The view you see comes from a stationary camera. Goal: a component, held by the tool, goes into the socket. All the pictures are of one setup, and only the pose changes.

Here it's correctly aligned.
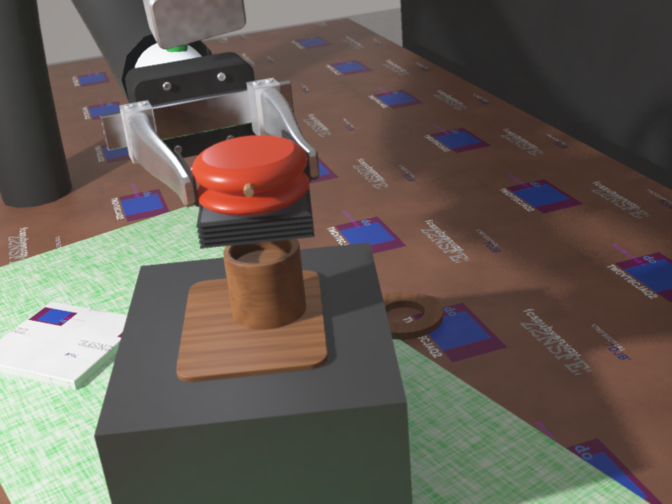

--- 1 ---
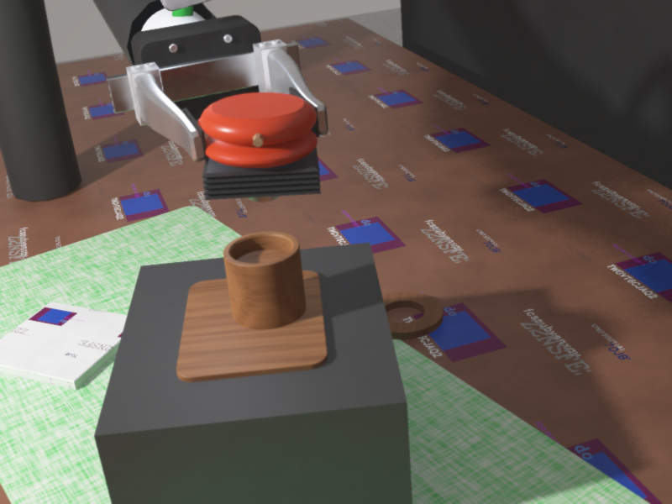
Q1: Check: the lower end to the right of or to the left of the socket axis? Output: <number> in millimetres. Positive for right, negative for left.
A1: 5
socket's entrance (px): (261, 247)
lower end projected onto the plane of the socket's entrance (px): (270, 241)
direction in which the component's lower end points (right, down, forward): [0.03, 0.90, 0.43]

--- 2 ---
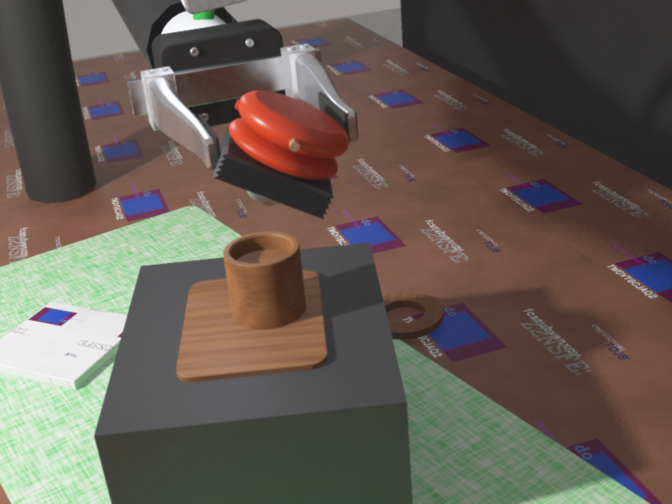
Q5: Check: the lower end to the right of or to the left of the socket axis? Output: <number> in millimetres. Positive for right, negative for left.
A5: 4
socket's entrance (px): (261, 247)
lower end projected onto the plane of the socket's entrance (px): (269, 250)
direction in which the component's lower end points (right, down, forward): [-0.40, 0.85, 0.35]

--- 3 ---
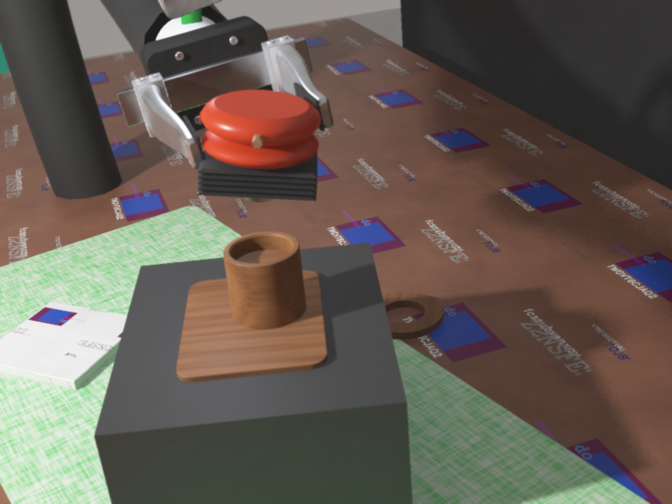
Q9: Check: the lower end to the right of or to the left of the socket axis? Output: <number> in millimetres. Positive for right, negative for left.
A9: 2
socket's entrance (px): (261, 247)
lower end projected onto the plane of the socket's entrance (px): (266, 248)
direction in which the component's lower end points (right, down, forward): [-0.06, 0.89, 0.45]

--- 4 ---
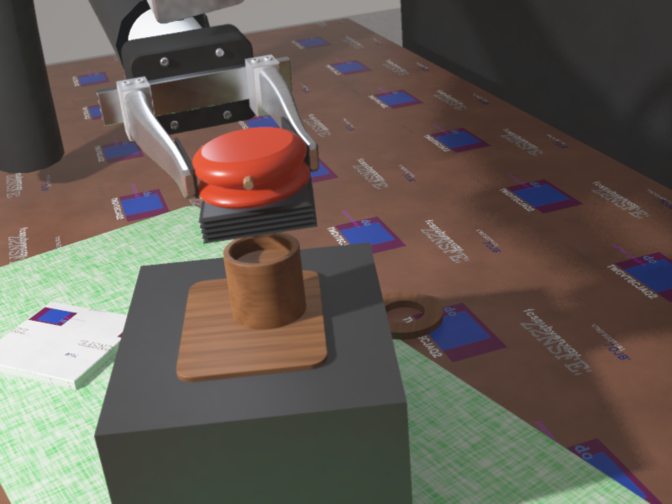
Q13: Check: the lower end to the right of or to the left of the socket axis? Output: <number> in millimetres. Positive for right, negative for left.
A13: 3
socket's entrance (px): (261, 247)
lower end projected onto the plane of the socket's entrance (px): (265, 246)
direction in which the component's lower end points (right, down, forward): [0.13, 0.88, 0.46]

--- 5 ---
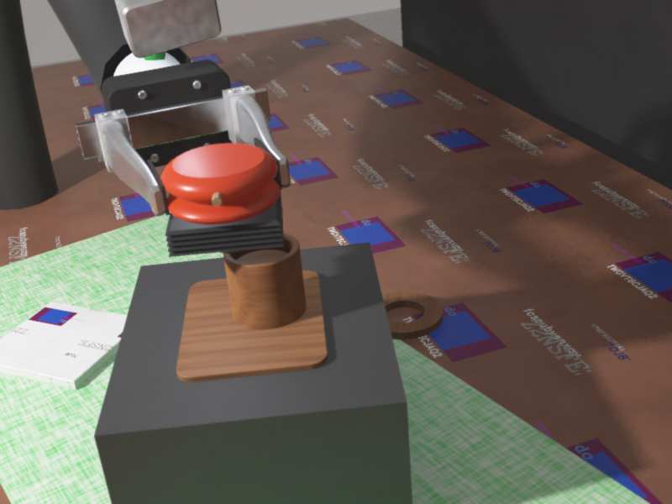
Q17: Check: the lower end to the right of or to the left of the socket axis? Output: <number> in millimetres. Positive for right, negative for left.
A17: -16
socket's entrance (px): (261, 247)
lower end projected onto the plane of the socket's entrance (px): (231, 251)
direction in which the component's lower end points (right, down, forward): [0.07, 0.89, 0.46]

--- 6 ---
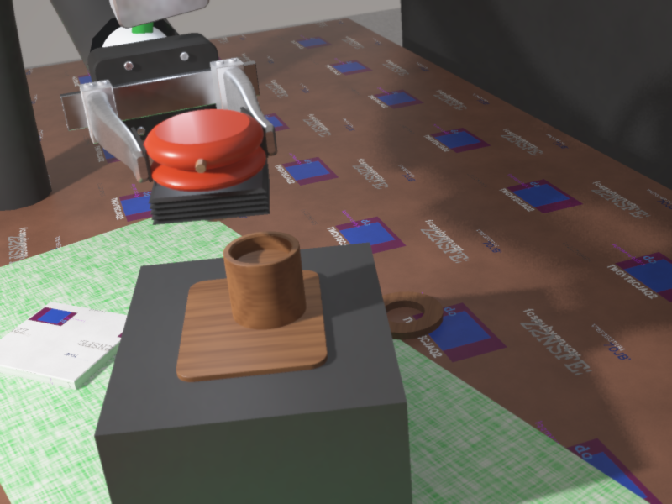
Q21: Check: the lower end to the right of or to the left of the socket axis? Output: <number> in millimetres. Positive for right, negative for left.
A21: -21
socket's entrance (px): (261, 247)
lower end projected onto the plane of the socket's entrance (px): (222, 252)
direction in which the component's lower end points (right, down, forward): [0.07, 0.87, 0.49]

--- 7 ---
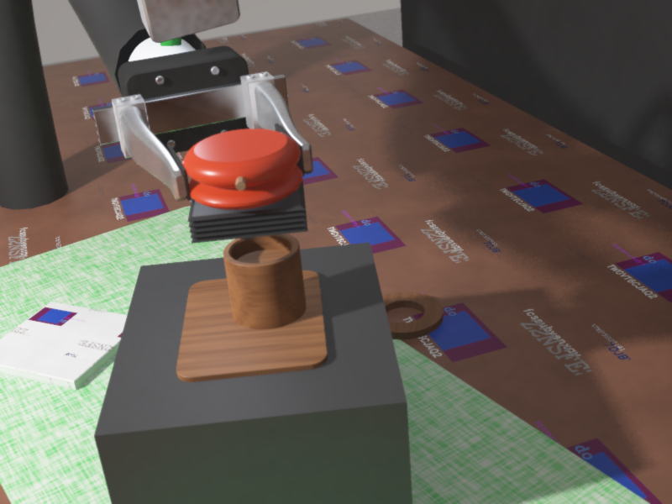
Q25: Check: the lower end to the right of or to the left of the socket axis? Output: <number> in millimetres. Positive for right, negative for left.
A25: -3
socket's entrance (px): (261, 247)
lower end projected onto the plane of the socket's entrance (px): (255, 251)
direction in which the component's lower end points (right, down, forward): [0.08, 0.89, 0.45]
